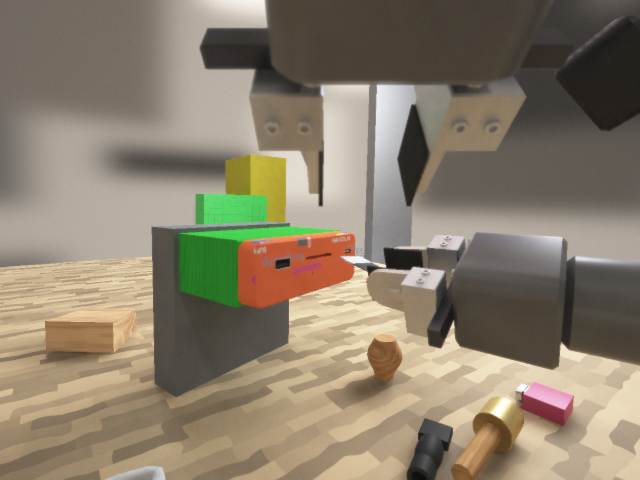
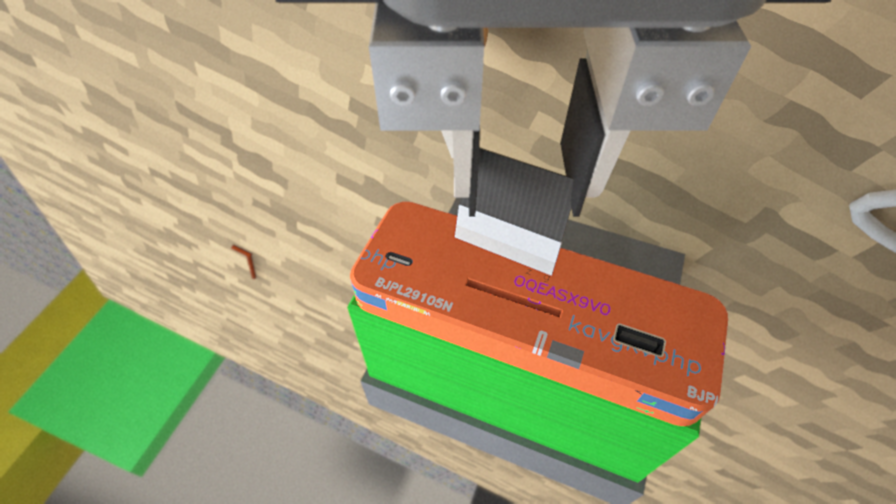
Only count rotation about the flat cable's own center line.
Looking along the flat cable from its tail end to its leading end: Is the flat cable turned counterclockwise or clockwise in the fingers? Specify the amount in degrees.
28 deg clockwise
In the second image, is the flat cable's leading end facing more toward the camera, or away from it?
away
